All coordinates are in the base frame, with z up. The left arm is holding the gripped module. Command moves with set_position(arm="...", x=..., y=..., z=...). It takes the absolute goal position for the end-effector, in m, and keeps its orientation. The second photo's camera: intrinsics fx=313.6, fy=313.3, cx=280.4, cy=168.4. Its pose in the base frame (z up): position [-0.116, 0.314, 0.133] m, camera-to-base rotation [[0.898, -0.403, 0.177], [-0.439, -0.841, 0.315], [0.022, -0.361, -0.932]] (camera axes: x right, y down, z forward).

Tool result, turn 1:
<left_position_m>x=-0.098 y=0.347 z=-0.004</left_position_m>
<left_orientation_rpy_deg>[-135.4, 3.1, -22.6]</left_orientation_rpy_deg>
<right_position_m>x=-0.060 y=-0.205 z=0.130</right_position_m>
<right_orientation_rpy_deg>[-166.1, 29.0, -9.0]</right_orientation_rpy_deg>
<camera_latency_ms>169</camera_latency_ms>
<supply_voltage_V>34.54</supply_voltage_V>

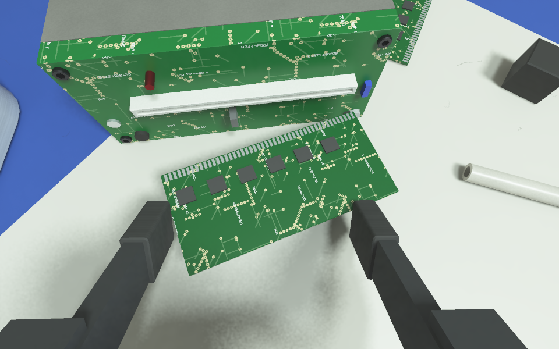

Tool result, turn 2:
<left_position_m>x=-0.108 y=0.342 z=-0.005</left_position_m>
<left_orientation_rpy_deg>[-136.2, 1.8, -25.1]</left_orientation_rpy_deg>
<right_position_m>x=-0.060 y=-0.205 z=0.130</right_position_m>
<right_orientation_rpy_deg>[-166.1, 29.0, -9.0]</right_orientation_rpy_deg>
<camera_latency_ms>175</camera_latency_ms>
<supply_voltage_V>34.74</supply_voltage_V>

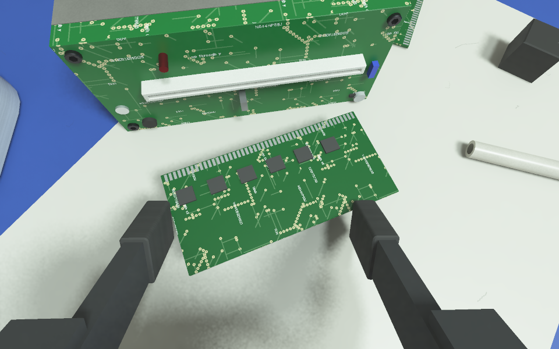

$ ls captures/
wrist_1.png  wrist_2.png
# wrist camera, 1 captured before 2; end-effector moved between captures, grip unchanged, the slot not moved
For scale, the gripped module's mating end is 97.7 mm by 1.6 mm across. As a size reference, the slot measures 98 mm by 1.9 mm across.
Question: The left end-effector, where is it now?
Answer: x=-0.108 y=0.342 z=-0.005

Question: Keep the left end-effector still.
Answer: set_position(arm="left", x=-0.108, y=0.342, z=-0.005)

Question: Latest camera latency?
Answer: 175 ms
